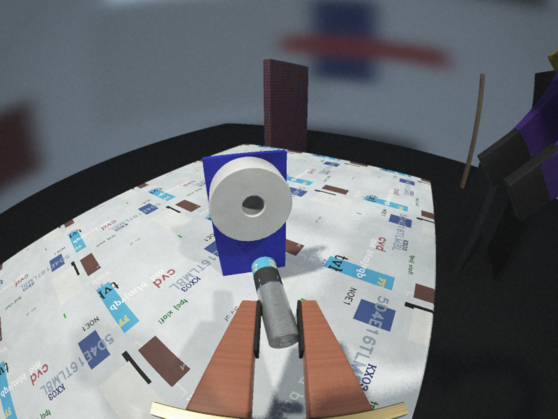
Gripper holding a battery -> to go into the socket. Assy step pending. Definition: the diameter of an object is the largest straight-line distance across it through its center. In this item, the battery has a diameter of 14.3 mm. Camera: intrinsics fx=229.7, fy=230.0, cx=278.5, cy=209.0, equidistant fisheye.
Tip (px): [263, 265]
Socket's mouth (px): [253, 206]
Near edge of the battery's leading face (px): [260, 256]
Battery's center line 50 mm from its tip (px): [285, 341]
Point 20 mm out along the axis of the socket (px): [258, 221]
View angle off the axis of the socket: 30°
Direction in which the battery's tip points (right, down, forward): [-0.23, -0.48, 0.85]
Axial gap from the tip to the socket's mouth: 0.0423 m
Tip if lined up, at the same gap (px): [265, 243]
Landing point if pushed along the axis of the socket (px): [252, 225]

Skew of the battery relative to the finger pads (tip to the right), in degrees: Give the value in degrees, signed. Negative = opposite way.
-13

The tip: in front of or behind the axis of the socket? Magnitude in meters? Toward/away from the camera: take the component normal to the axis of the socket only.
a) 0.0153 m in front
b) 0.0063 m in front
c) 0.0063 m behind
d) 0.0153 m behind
d

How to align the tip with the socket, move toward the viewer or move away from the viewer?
Toward

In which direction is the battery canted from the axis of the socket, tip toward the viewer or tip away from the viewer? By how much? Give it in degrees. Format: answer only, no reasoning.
0°

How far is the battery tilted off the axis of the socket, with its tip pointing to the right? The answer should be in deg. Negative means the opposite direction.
1

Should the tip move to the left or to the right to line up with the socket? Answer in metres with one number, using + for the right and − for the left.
0.0043
